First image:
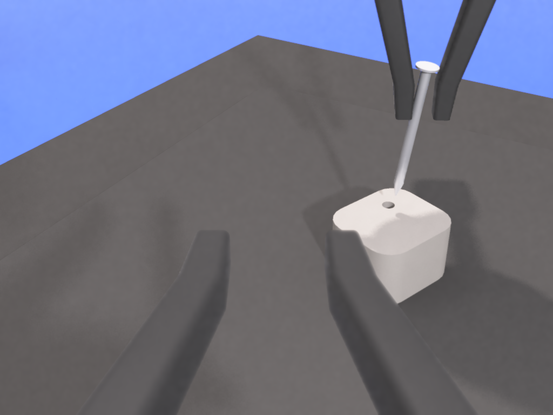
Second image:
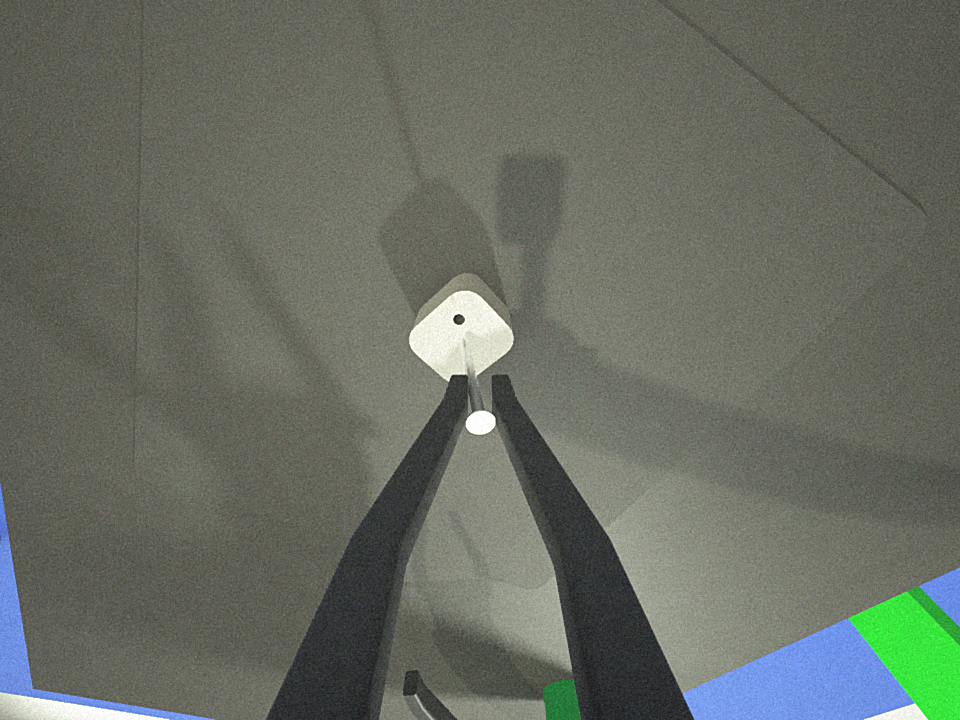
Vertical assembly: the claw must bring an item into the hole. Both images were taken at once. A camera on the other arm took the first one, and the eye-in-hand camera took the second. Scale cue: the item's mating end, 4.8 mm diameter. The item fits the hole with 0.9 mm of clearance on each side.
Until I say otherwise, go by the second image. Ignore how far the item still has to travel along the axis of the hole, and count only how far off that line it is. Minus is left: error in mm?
3 mm

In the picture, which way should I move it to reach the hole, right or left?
left

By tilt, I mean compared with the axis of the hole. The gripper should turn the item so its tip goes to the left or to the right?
So the tip goes to the right.

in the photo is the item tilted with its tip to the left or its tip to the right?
left

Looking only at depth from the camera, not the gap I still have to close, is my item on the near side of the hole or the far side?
It's on the far side.
